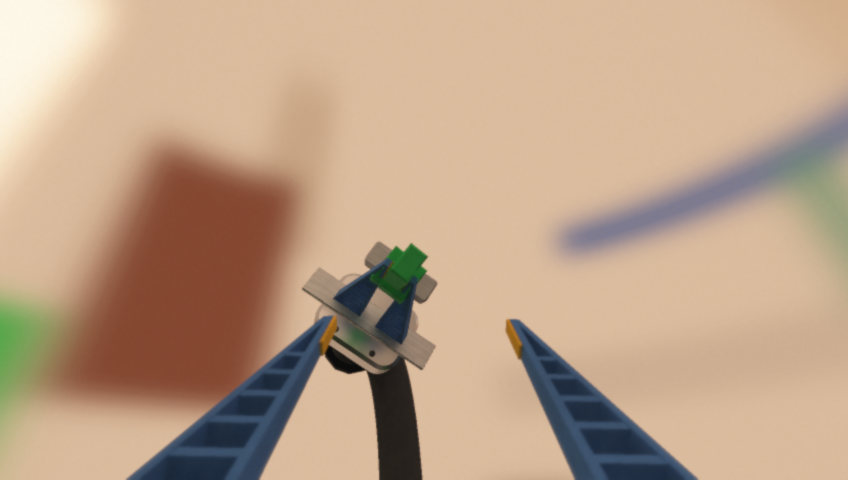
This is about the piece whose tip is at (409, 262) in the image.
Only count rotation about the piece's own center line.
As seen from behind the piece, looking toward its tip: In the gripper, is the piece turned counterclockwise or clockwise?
Counterclockwise

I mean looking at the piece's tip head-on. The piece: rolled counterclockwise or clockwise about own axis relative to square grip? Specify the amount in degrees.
4.6° clockwise

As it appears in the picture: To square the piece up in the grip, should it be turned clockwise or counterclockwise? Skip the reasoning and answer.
Counterclockwise

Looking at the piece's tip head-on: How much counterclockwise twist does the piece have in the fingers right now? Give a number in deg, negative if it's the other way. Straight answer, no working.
-4.6
